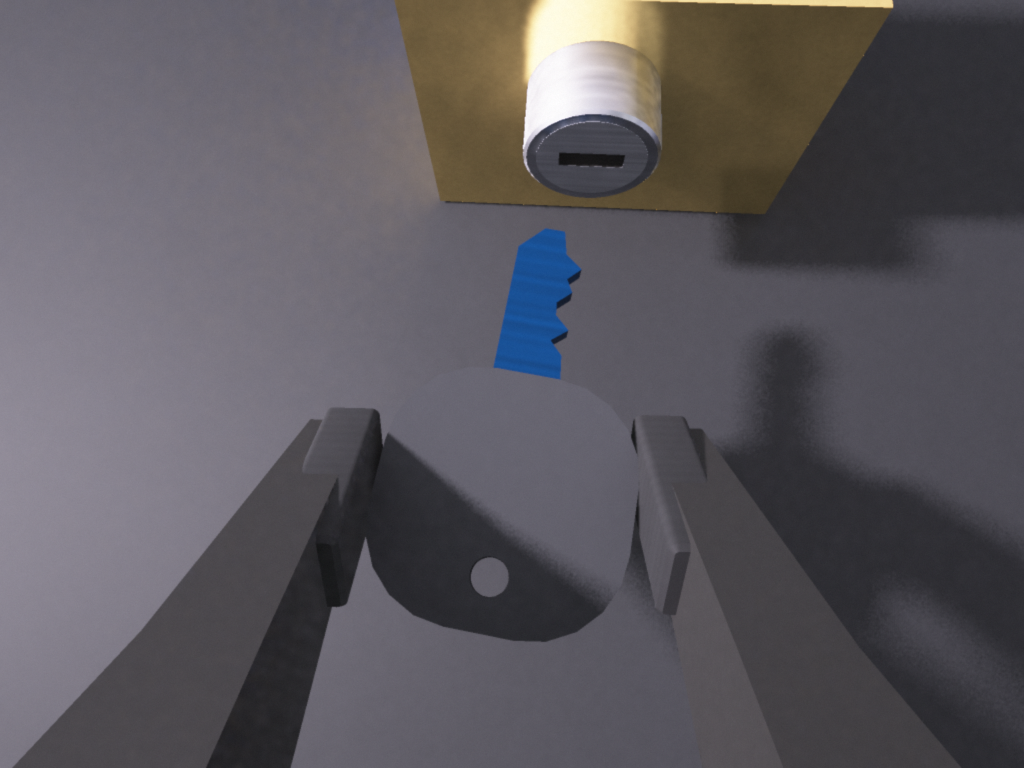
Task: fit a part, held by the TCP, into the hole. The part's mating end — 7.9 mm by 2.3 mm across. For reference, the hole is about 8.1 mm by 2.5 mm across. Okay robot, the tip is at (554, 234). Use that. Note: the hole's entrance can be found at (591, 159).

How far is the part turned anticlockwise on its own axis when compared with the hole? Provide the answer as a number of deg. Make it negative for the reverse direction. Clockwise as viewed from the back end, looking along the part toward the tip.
-2

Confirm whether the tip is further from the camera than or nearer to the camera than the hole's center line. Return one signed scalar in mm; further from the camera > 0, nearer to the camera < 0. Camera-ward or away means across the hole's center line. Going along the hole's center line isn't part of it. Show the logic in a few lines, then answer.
Tip at (554, 234), hole at (591, 159)
Gap along the axis ≈ 10.3 mm
Pushed straight in, it lands at (558, 162)
Its miss has a component of 3.5 px further from the camera
Scale that way ≈ 5.05 px/mm
Offset = 3.5 / 5.05 = 0.7 mm
Final answer: 0.7

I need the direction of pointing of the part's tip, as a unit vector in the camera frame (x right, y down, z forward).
[0.19, -0.94, 0.29]

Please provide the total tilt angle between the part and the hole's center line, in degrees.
7
